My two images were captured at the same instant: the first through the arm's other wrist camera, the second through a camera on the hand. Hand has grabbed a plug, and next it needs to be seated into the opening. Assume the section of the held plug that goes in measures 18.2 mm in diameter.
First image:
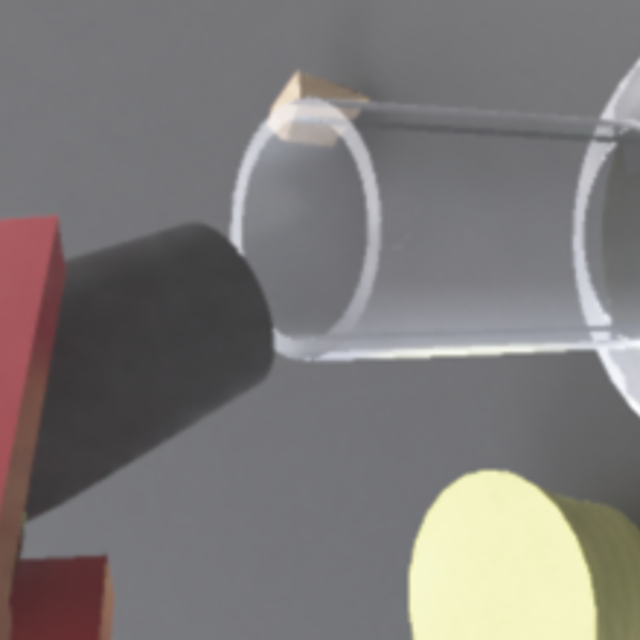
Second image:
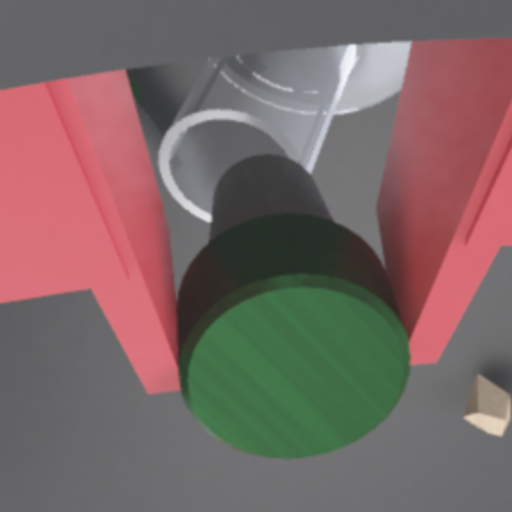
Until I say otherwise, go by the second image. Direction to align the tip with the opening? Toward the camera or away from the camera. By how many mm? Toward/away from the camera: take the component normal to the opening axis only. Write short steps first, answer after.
The second image: tip at [265, 200], opening at [231, 171]
The first image: tip at [218, 305], opening at [301, 228]
Let g be the gap along the axis, d the offset away from the second image's camera, and s the offset to the right in the second image
s ≈ 6.2 mm
In the second image it looks 1.8 mm out along the axis: 0.63 g + 0.78 d - 0.02 s = 1.8
In the first image it looks 6.5 mm across the axis (down is positive): -0.68 d + 0.73 s = 6.5
Solving: g = 6.6 mm, d = -2.9 mm
So: away, 2.9 mm
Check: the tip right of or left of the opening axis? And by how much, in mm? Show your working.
Tip at [265, 200], opening at [231, 171]
Gap along the axis ≈ 6.7 mm
Pushed straight in, it lands at [276, 173]
Its miss has a component of 42.7 px right
Scale that way ≈ 6.91 px/mm
Offset = 42.7 / 6.91 = 6.2 mm
So: right, 6.2 mm
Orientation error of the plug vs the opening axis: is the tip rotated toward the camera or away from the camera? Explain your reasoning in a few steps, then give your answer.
Tip at [265, 200]
30 mm back along its center line: [286, 317]
If it were straight, that would be at [207, 346]
The difference has a component of 44.9 px toward the camera
At about 5.74 px/mm, that's 44.9 / 5.74 = 7.8 mm
Its rear end leans asin(7.8 / 30) = 15° that way, so its tip points away from the camera
So: away
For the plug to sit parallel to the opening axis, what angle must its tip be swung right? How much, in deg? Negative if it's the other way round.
14
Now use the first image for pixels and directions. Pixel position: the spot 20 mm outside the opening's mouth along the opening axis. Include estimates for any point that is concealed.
[88, 224]
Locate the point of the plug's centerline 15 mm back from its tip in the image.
[67, 373]
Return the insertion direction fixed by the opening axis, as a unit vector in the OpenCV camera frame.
[0.85, 0.05, 0.53]
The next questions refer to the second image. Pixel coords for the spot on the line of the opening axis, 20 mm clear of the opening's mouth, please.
[192, 256]
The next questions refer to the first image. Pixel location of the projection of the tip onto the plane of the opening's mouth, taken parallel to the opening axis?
[285, 305]
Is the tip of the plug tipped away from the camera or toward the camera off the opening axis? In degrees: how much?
away, 1°
